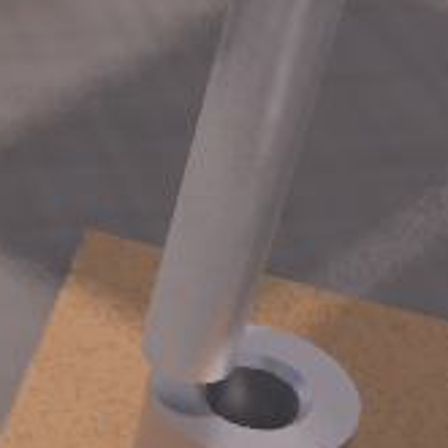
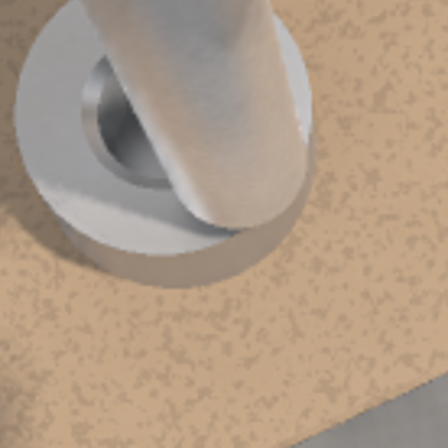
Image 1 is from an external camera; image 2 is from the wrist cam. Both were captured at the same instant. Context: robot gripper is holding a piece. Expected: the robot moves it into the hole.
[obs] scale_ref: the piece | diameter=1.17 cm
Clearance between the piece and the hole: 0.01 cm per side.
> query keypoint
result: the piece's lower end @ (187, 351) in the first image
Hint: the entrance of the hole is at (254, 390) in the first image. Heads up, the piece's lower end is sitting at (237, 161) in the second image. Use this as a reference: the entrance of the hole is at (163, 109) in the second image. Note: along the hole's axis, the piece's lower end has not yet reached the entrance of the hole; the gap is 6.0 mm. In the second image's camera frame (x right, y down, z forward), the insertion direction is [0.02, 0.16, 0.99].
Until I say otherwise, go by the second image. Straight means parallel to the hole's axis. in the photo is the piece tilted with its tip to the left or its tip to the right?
right
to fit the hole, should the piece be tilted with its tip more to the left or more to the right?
left
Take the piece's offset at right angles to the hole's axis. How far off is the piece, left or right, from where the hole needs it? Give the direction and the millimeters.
4.8 mm right
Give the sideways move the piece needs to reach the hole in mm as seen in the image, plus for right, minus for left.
-4.8 mm
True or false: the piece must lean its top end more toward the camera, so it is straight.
True
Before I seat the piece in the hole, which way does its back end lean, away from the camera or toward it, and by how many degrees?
Away from the camera, by 2 degrees.
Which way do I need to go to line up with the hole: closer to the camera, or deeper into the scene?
Deeper into the scene.
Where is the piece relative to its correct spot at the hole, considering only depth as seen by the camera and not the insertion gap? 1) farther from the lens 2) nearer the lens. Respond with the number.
2
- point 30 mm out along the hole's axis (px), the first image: (306, 192)
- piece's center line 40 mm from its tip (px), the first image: (267, 70)
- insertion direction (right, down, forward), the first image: [-0.07, 0.74, 0.66]
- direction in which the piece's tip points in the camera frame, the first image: [-0.11, 0.75, 0.65]
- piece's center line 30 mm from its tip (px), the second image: (192, 40)
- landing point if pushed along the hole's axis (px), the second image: (242, 179)
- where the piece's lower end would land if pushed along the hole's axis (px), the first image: (178, 389)
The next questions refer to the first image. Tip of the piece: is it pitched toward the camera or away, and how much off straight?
Toward, 2°
